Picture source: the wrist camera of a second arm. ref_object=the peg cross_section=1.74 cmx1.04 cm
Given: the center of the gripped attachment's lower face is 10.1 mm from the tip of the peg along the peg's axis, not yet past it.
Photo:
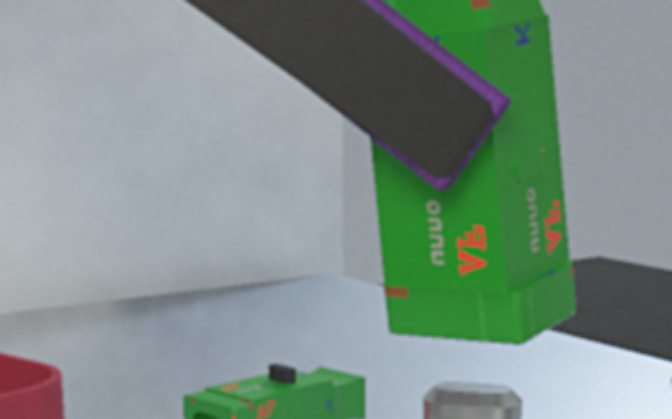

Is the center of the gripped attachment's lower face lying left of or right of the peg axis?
right
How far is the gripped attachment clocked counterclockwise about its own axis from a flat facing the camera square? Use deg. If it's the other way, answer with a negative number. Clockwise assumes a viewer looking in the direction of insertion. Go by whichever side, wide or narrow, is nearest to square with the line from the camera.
-32
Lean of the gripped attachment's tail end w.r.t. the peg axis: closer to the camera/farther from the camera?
closer
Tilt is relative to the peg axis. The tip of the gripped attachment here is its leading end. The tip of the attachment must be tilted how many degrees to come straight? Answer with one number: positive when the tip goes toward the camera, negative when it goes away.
+4°
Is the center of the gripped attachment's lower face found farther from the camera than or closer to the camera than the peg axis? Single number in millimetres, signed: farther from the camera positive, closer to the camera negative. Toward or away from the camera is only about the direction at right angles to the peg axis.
5.3
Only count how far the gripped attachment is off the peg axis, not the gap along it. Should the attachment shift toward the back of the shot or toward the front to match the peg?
Toward the front
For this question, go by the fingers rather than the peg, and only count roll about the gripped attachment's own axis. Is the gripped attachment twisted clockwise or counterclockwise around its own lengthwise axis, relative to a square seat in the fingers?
clockwise
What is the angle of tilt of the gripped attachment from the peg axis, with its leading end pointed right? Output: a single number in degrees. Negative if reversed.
6
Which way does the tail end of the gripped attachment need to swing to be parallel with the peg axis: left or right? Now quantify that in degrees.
right, 6°
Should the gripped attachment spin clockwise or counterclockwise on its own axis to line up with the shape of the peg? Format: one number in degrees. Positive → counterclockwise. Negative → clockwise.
21
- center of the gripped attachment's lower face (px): [482, 323]
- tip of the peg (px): [473, 387]
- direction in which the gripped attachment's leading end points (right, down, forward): [0.11, 0.93, 0.35]
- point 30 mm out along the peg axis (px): [476, 212]
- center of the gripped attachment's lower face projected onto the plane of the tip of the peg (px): [481, 379]
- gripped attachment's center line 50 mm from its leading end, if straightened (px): [489, 22]
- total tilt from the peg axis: 8°
